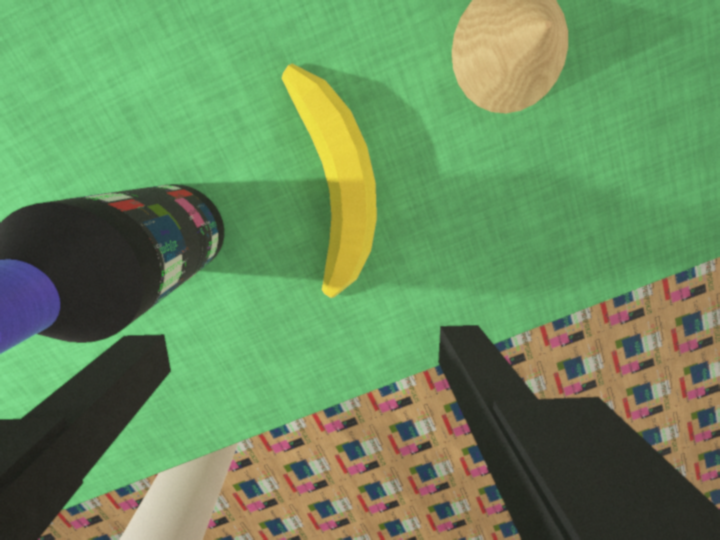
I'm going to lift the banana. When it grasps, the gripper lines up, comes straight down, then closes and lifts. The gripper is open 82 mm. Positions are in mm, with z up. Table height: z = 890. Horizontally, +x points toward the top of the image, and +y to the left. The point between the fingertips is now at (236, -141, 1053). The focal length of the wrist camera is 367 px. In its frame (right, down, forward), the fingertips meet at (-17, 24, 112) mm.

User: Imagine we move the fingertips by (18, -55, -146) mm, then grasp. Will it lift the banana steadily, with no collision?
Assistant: No
